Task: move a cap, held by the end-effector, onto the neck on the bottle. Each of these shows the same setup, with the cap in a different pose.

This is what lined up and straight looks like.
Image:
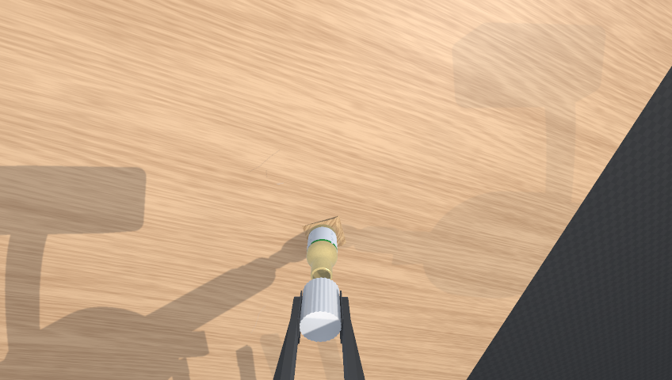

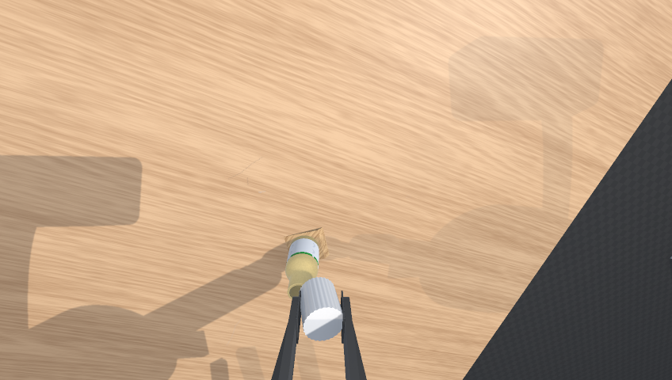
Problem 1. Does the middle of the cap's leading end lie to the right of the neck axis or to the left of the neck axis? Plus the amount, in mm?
10 mm right

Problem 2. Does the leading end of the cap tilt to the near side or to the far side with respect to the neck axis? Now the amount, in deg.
4° to the far side

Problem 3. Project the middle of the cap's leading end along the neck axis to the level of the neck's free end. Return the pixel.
[317, 288]

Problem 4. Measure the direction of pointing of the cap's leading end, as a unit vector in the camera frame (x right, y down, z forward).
[-0.21, -0.31, 0.93]

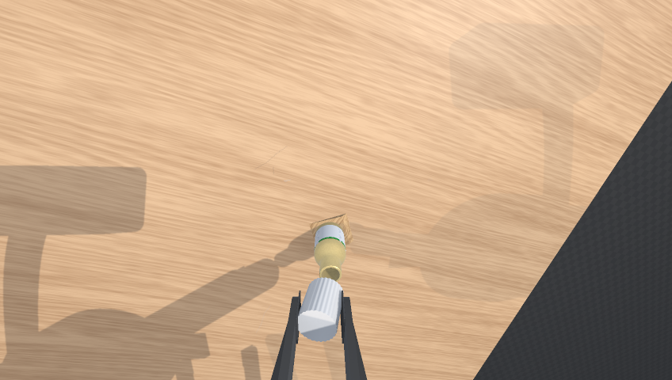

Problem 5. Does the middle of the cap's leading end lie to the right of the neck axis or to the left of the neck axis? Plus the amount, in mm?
3 mm left

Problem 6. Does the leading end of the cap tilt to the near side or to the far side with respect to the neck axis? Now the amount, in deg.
1° to the far side

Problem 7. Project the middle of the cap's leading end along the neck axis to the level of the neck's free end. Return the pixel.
[325, 279]

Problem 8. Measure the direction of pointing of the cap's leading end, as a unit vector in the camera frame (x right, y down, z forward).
[0.16, -0.36, 0.92]

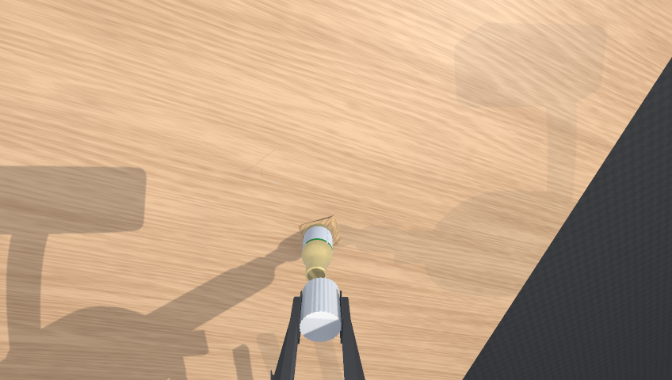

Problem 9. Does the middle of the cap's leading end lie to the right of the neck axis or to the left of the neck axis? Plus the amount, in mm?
3 mm right

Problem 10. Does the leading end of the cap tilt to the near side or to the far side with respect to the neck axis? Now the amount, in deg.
0°

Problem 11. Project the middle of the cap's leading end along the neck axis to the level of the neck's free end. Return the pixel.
[321, 275]

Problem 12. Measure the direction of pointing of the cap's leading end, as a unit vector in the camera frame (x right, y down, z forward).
[-0.05, -0.38, 0.92]
